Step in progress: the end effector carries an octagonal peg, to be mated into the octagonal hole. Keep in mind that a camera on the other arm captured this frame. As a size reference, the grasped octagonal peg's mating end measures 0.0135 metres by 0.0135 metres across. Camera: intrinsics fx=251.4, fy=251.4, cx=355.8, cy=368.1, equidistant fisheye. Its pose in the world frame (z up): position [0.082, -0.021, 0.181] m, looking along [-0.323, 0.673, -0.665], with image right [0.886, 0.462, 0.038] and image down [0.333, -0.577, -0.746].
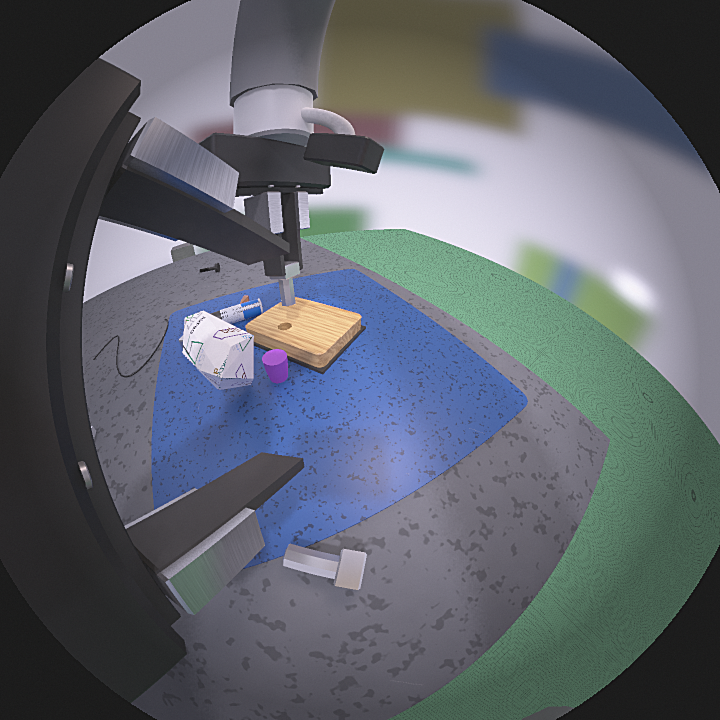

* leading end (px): x=288, y=304
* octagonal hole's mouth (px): x=284, y=326
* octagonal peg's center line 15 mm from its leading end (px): x=286, y=289
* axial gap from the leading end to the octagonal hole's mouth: 25 mm
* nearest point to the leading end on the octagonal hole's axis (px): x=281, y=305
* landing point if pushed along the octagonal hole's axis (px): x=291, y=325
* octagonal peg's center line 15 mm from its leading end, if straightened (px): x=287, y=290
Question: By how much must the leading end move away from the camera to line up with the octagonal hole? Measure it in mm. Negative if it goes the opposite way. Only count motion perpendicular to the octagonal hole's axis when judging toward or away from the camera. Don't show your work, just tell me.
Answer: 0
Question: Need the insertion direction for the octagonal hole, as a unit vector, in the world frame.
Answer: [0.00, 0.00, -1.00]
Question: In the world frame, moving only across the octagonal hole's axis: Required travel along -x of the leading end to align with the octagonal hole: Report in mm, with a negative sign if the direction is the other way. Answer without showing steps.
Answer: 5
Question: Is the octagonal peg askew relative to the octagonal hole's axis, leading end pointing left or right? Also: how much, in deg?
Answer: 1° right
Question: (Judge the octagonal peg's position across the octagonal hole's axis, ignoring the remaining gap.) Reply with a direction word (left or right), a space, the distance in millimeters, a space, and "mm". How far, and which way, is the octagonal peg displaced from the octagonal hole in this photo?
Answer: right 7 mm
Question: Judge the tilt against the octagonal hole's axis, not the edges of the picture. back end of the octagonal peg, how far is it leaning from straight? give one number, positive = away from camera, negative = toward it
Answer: +7°
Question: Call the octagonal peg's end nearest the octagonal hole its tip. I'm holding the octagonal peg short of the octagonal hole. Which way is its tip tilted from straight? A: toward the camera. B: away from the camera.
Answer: A
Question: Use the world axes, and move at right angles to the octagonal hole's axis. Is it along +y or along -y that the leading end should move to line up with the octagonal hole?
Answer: -y
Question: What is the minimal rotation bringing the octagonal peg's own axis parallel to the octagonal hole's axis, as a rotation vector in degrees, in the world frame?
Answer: [4, 6, 0]
